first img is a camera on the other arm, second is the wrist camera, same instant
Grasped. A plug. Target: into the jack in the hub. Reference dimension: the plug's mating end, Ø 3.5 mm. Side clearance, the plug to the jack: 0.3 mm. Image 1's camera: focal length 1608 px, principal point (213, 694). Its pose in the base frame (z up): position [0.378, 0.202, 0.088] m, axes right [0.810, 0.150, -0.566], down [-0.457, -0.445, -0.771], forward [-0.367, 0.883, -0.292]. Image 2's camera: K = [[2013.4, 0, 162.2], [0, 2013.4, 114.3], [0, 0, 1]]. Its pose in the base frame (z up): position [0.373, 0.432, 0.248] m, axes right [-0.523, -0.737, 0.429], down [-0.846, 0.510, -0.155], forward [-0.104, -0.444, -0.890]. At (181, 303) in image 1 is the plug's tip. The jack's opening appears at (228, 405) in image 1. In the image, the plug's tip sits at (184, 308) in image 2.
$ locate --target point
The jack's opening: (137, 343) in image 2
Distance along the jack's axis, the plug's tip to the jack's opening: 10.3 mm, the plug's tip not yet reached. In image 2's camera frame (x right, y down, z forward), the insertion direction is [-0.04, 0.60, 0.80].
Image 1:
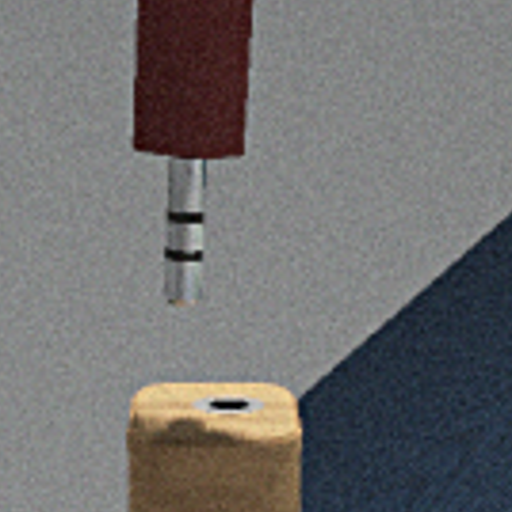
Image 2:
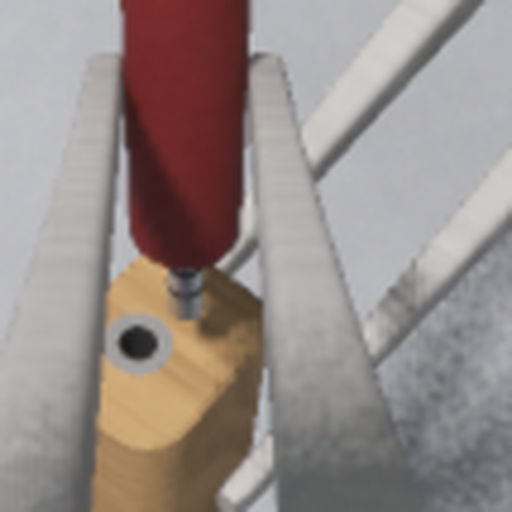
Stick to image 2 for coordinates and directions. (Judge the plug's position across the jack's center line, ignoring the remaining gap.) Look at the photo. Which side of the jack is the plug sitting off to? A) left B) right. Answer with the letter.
B

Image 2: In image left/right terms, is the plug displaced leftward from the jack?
No

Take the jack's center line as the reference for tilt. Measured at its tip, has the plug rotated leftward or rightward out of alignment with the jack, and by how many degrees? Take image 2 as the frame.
Rightward, 3°

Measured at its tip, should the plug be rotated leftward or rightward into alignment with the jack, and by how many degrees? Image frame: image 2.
Leftward, 3°

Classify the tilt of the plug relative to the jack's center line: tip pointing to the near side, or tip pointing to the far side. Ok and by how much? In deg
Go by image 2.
near side, 2 degrees

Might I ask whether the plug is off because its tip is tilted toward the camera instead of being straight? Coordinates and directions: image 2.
Yes

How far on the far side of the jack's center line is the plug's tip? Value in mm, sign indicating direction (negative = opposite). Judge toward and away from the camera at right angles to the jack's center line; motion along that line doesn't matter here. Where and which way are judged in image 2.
-1.8

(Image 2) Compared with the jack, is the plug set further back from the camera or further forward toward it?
Further forward
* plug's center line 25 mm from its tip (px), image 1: (194, 22)
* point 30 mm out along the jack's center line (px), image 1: (230, 84)
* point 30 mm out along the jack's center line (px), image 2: (146, 171)
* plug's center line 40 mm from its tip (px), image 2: (185, 34)
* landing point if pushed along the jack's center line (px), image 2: (180, 362)
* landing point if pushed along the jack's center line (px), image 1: (182, 407)

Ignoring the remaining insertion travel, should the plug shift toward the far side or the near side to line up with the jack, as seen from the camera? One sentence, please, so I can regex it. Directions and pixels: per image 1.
It should shift toward the far side.
